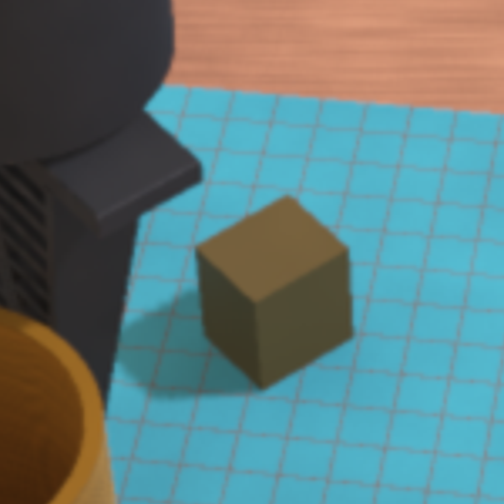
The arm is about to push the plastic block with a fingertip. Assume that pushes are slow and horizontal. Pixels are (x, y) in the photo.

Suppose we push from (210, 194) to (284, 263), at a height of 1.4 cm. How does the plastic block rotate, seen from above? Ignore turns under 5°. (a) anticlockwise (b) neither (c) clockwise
c
